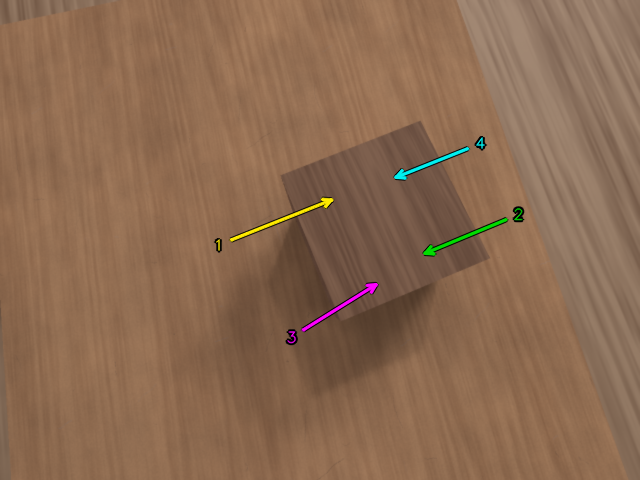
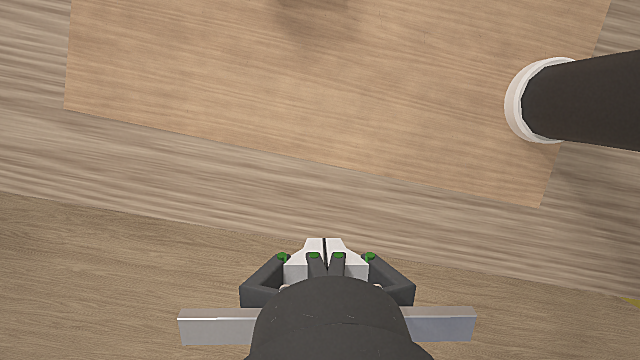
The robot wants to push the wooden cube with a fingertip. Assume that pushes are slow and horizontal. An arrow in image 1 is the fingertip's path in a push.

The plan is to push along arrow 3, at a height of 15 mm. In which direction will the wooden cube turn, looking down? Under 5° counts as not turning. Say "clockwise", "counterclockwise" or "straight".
counterclockwise
